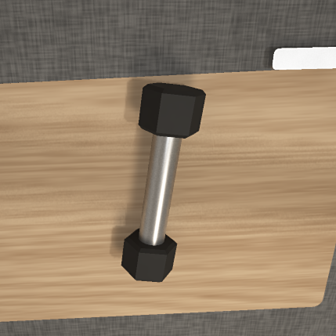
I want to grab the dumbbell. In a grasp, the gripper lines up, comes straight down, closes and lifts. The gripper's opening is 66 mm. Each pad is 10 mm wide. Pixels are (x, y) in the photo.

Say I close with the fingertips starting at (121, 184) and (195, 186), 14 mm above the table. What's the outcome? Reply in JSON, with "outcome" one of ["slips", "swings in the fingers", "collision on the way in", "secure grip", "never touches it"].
{"outcome": "secure grip"}
